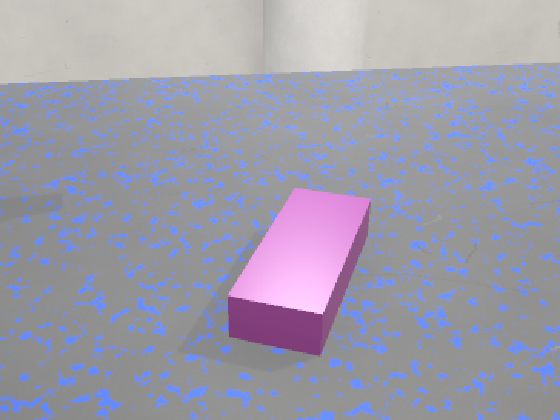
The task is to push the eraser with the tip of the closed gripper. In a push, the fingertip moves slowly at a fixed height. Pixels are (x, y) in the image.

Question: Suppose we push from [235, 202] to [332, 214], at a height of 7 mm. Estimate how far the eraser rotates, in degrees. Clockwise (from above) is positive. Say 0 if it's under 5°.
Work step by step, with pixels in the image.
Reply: In the image, it goes mostly right.
The center of mass is at [306, 262].
The push's line passes above the center of mass.
Pushing right, above the center of mass, turns it clockwise.
Answer: 27
